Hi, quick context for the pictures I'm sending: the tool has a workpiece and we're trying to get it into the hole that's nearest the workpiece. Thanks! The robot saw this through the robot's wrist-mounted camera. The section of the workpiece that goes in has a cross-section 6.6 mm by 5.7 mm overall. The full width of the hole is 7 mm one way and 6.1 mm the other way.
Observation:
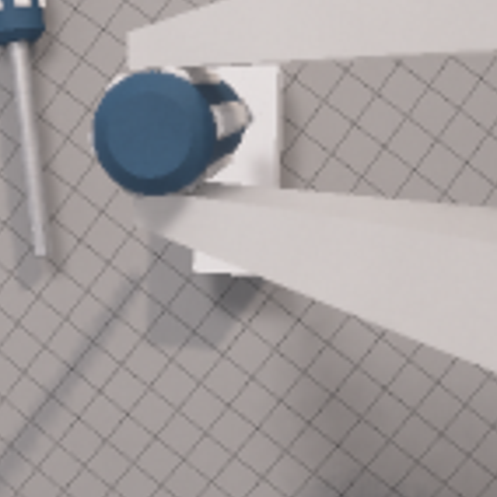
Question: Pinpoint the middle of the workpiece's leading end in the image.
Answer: (237, 109)
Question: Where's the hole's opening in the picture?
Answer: (241, 118)
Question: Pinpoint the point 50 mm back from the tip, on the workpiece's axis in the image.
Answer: (211, 117)
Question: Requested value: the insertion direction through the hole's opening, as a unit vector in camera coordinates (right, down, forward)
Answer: [0.27, 0.01, 0.96]
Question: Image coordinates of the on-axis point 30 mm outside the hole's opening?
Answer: (229, 112)
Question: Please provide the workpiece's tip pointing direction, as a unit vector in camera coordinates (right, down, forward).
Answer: [0.27, -0.09, 0.96]
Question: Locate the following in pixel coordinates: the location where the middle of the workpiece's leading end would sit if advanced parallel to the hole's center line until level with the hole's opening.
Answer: (246, 115)
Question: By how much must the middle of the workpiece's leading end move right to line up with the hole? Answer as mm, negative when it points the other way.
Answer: -1.5
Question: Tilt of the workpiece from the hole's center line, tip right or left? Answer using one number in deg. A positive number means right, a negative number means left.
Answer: 0
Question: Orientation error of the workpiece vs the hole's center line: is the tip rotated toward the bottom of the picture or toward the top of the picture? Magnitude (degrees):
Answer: Up, 6°
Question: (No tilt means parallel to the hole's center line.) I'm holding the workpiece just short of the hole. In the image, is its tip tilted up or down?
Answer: Up
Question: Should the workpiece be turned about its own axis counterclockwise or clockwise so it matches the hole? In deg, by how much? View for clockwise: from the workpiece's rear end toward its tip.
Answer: Unclear from this view: probably between 22° clockwise and 14° counterclockwise. A closer look or another angle would help.
